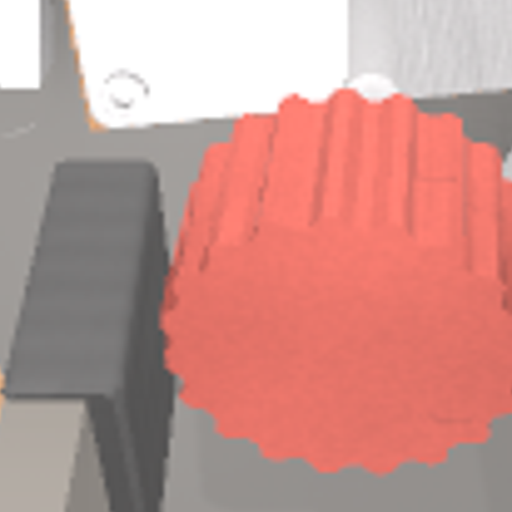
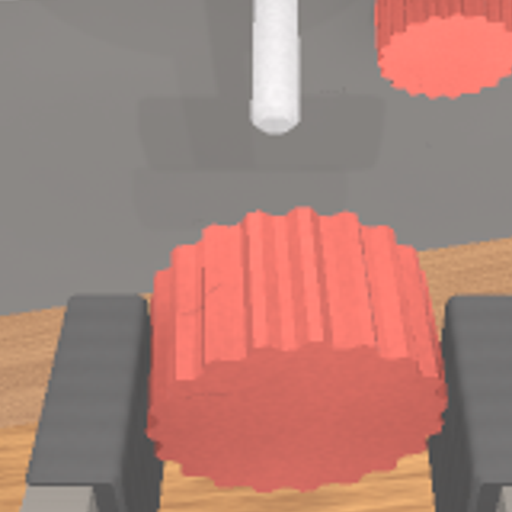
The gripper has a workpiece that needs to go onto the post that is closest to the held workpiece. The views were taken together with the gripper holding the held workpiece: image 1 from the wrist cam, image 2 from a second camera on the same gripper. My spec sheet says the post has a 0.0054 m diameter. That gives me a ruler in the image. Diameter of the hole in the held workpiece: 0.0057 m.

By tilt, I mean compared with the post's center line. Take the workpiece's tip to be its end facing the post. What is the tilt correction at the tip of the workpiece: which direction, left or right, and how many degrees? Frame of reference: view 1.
Left, 4°
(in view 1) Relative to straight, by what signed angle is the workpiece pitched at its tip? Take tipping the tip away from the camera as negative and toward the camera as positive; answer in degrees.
+12°
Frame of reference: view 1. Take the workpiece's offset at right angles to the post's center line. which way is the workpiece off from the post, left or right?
left
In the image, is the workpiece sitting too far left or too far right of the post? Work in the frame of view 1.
Left
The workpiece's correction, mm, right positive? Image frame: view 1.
1.5 mm
